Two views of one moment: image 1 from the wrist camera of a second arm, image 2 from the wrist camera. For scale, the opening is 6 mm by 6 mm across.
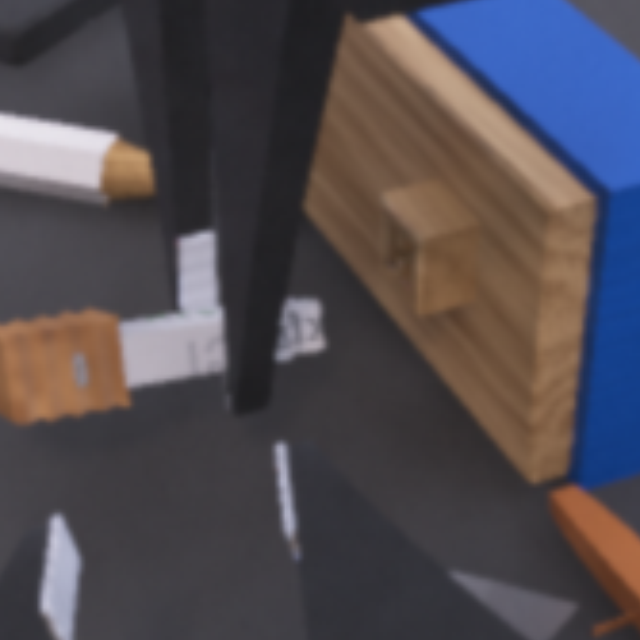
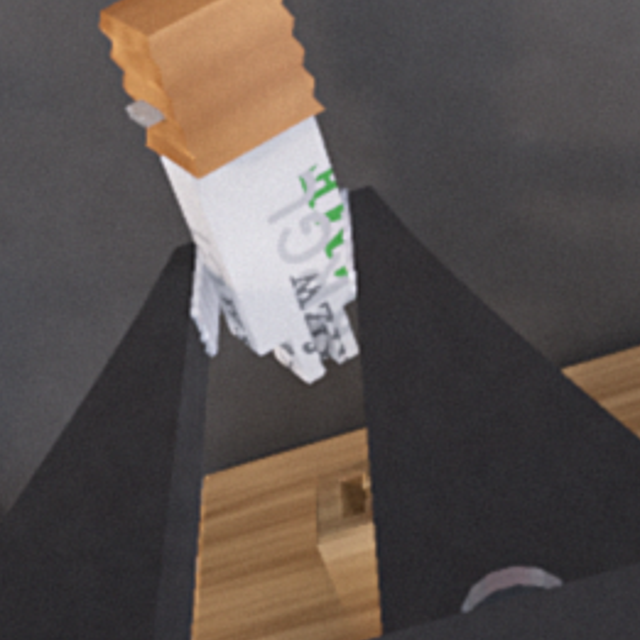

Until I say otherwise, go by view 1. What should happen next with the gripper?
Tilt the grasped component's back end 5° toward the bottom of the picture, pivoting on its tip. Turn it 29° clockwise, as seen from its back end. Move the grasped component 5.2 mm toward the top of the picture and 2.8 mm nearer to the camera. Then push it straight in.
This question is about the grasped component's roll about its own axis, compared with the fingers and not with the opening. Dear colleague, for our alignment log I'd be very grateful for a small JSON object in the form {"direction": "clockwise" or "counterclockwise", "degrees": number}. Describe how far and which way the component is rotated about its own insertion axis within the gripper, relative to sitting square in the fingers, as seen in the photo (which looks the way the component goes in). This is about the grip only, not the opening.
{"direction": "counterclockwise", "degrees": 29}
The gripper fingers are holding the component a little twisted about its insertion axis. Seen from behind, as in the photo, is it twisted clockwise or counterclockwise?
Counterclockwise
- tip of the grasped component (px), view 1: (312, 322)
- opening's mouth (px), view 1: (398, 255)
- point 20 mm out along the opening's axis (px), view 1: (245, 295)
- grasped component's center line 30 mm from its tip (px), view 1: (73, 362)
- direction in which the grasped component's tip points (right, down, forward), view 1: [0.95, -0.16, 0.28]
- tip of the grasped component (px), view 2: (318, 356)
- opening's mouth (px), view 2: (370, 489)
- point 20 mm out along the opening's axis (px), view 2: (299, 311)
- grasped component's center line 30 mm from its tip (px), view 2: (218, 84)
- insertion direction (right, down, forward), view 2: [0.34, 0.87, 0.37]
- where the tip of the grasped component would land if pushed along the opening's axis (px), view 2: (358, 456)
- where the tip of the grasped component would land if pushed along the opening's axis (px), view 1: (401, 299)
